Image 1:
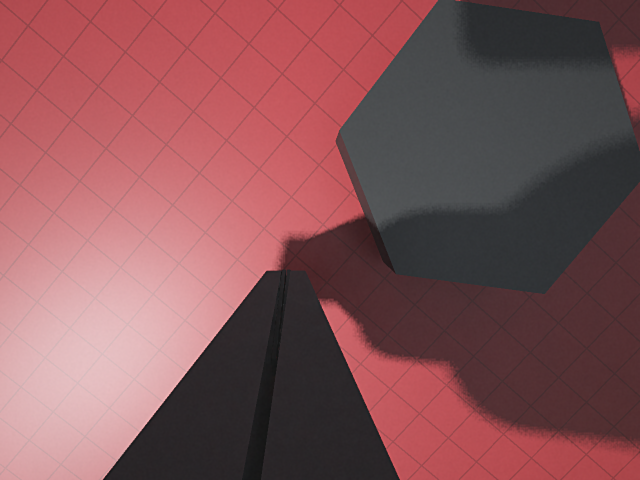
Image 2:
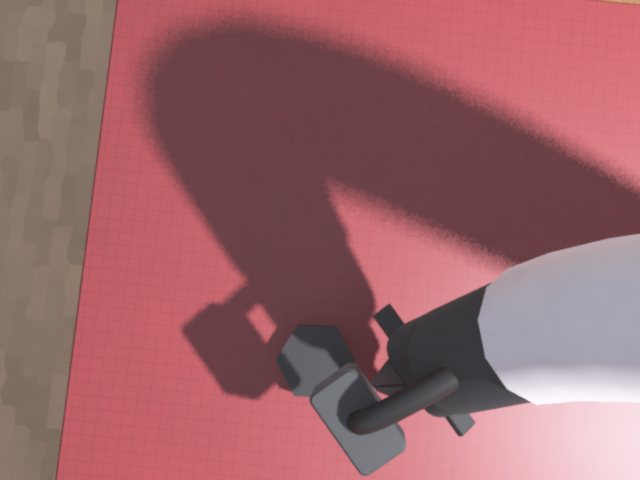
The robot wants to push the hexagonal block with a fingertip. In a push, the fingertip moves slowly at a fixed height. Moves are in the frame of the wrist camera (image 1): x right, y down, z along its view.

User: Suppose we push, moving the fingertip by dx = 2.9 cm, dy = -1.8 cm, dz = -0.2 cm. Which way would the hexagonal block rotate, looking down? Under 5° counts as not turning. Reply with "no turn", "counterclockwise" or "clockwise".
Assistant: no turn
